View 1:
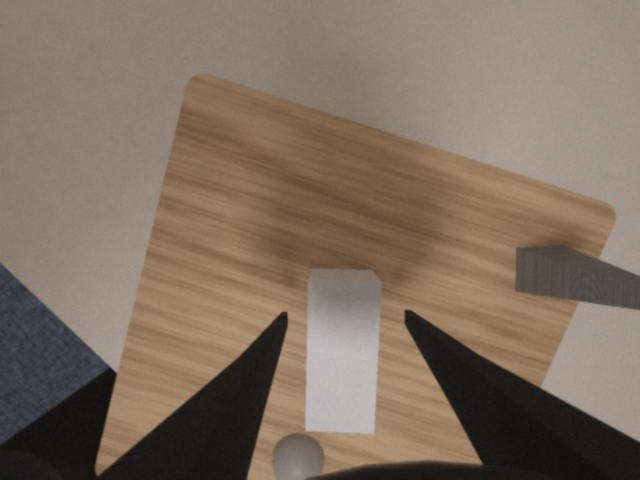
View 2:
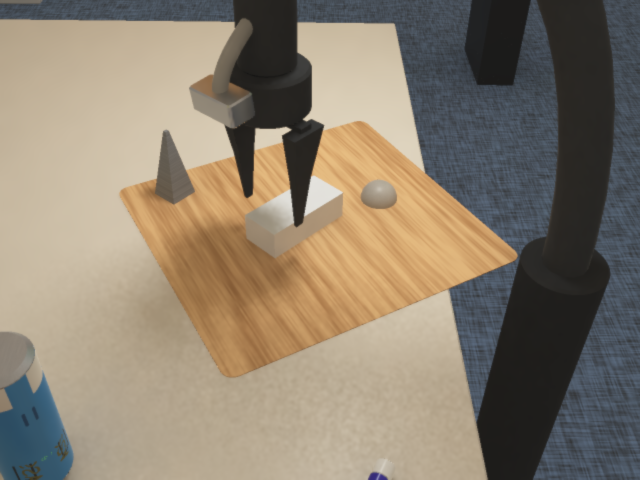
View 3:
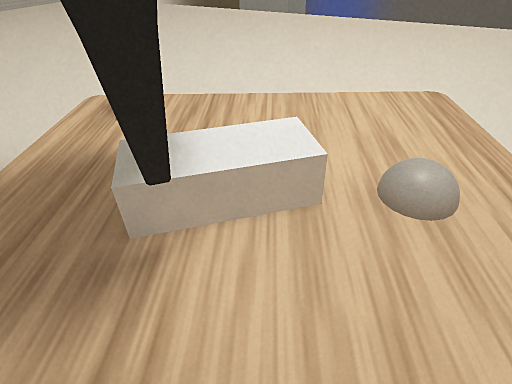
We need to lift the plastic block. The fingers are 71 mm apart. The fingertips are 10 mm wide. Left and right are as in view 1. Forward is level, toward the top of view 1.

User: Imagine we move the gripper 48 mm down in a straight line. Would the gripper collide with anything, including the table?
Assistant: Yes.
